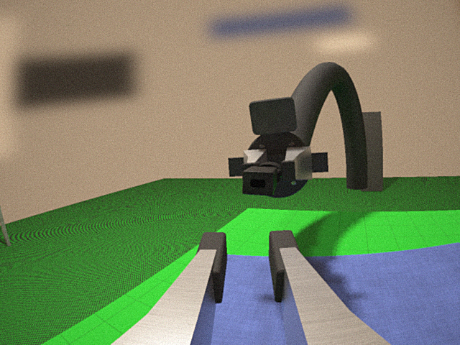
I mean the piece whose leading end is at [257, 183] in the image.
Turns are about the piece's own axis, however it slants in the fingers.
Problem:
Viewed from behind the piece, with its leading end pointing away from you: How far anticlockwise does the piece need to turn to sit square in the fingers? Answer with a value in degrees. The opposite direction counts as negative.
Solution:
-5

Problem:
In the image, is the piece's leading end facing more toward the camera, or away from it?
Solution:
Toward
